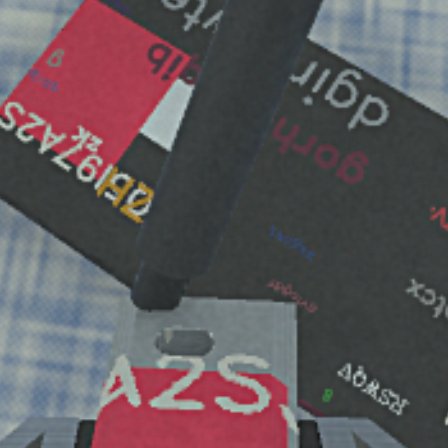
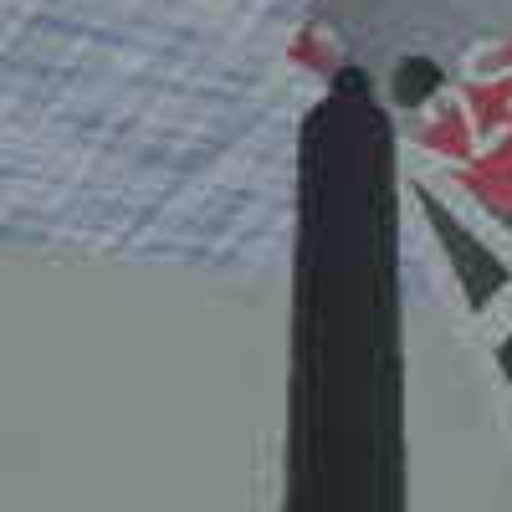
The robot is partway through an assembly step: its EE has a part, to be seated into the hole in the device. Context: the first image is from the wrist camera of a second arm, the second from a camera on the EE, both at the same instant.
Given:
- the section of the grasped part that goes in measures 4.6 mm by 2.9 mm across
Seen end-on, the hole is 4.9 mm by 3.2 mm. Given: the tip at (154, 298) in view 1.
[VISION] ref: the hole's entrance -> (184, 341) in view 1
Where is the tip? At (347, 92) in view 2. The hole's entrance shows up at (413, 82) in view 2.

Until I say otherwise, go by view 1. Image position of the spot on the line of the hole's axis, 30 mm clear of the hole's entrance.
(172, 33)

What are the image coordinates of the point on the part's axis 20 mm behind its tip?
(221, 133)

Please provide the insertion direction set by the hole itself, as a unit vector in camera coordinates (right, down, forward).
[0.05, 0.89, 0.45]

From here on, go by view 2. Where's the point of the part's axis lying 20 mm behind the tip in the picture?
(346, 242)

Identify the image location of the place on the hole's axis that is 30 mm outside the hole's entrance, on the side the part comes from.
(292, 395)

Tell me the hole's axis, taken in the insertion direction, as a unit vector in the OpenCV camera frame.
[0.30, -0.50, 0.81]

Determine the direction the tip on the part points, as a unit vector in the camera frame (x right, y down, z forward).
[0.05, -0.33, 0.94]

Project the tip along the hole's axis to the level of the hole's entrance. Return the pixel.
(352, 78)

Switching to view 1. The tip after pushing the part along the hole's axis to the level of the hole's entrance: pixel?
(155, 312)

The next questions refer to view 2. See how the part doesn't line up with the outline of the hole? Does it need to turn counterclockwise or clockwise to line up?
clockwise

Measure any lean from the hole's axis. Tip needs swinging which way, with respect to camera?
Toward the camera.

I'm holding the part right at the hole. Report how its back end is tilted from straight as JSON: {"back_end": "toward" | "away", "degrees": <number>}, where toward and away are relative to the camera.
{"back_end": "toward", "degrees": 16}

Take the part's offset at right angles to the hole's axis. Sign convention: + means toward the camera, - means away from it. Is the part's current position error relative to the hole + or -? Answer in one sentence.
The error is -.

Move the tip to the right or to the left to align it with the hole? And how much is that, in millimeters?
Right, 4.0 mm

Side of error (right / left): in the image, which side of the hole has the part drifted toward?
Left

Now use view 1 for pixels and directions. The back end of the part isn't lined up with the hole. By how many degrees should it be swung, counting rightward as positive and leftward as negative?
-17°

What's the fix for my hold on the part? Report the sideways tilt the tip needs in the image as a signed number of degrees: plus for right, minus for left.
17°
